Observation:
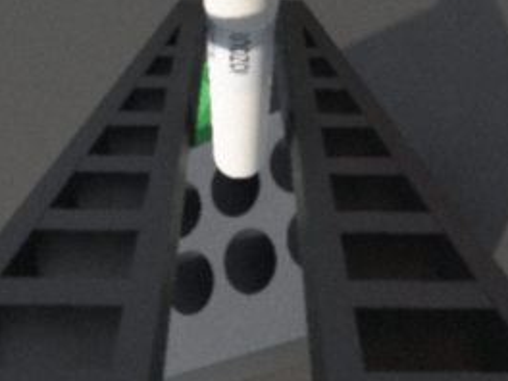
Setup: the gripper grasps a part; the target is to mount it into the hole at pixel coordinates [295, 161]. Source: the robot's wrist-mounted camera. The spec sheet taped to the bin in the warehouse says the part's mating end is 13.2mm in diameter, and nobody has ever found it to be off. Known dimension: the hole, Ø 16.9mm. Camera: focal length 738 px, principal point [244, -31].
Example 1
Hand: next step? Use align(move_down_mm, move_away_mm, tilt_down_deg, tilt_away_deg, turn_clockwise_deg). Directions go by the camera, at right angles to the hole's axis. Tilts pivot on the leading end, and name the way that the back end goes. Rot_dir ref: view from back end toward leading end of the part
align(-2.8, -8.0, 21, 28, 0)

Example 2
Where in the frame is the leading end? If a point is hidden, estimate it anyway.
[239, 154]

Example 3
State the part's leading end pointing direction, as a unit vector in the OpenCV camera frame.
[-0.01, 0.59, 0.81]

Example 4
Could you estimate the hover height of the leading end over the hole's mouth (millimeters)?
15.2 mm

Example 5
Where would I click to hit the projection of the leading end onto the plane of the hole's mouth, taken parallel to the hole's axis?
[269, 163]

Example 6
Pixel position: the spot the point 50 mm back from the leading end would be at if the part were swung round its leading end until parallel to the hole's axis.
[112, 113]
